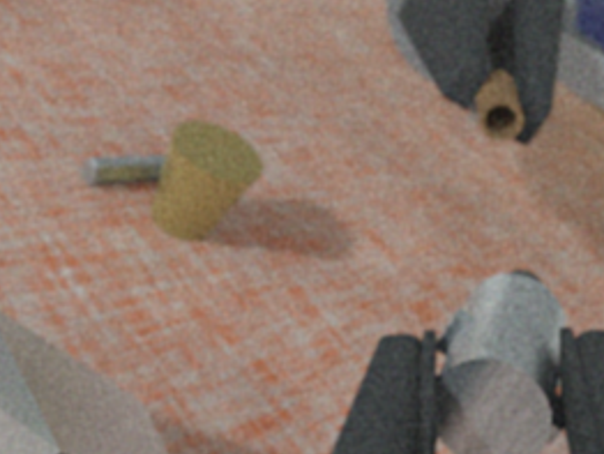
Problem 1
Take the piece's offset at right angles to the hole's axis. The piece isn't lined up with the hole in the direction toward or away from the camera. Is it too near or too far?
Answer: Too far
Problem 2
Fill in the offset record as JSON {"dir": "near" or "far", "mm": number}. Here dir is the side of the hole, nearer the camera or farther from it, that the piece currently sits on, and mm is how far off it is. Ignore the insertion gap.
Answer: {"dir": "far", "mm": 8.1}
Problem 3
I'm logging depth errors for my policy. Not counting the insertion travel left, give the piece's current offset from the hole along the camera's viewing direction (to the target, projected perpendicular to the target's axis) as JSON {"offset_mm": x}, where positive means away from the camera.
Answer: {"offset_mm": 8.1}
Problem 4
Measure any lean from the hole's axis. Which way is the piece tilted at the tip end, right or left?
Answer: Right
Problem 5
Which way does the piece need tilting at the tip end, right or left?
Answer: Left
